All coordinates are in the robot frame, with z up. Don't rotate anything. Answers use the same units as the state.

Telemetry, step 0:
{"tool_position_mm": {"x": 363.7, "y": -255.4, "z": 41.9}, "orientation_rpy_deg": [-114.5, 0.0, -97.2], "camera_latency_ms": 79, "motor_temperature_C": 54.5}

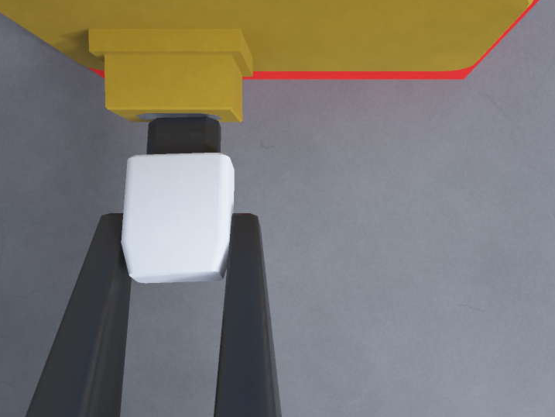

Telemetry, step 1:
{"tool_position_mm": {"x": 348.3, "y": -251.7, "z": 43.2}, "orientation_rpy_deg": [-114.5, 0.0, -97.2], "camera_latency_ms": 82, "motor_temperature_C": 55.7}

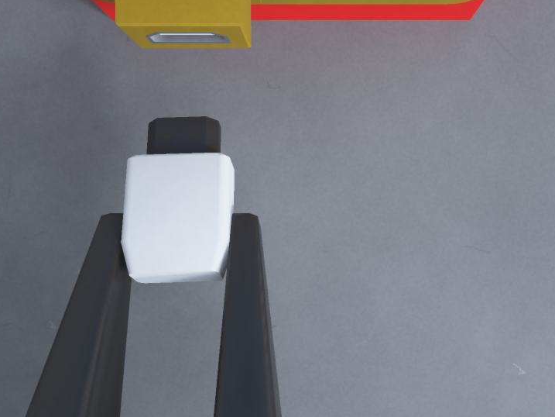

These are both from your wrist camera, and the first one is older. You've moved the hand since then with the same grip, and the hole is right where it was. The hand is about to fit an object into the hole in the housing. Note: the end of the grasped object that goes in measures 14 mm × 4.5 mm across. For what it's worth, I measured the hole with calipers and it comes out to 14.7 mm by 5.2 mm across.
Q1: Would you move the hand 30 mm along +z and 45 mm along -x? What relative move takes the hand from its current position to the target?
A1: {"x": -45.0, "y": 0.0, "z": 30.0}
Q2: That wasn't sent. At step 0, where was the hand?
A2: {"x": 363.7, "y": -255.4, "z": 41.9}
